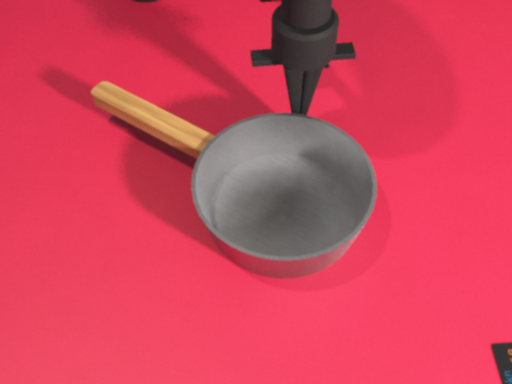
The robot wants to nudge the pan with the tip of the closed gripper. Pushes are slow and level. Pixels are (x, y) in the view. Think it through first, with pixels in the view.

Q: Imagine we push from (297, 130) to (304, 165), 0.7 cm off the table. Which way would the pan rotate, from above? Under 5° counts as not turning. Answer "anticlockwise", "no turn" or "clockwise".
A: Center of mass: (273, 196)
Looking along the push, its line passes 3.5 cm left of the center of mass.
Pushing on the left turns it clockwise.
Answer: clockwise
